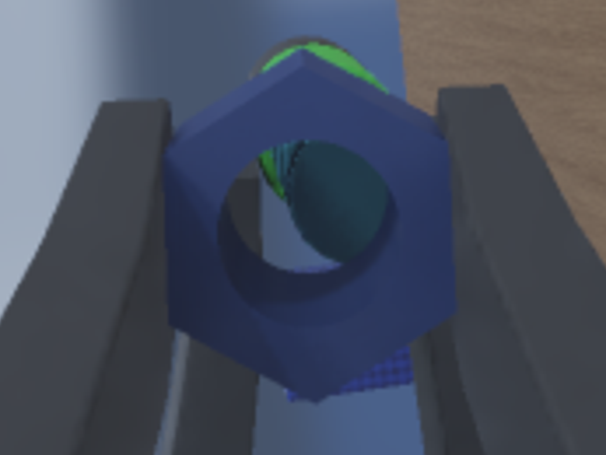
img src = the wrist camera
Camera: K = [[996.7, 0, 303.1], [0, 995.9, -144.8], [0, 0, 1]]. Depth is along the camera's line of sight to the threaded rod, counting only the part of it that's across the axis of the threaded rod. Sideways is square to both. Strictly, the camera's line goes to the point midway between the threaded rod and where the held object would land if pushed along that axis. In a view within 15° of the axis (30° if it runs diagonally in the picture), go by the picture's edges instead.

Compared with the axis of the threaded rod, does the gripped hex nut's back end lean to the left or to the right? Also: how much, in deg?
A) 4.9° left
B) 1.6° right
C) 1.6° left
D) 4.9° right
A
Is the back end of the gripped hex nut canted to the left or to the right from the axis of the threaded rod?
left
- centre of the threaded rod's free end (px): [361, 192]
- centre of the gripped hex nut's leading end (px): [307, 191]
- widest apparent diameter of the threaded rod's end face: 141 px
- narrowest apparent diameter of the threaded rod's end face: 134 px
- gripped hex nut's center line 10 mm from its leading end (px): [308, 221]
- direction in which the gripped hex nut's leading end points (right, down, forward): [-0.01, 0.06, 1.00]
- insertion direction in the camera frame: [-0.10, 0.06, 0.99]
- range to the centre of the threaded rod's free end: 11.1 cm
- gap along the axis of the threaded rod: 1.9 mm
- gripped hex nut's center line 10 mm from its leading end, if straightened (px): [319, 221]
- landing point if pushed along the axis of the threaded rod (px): [305, 186]
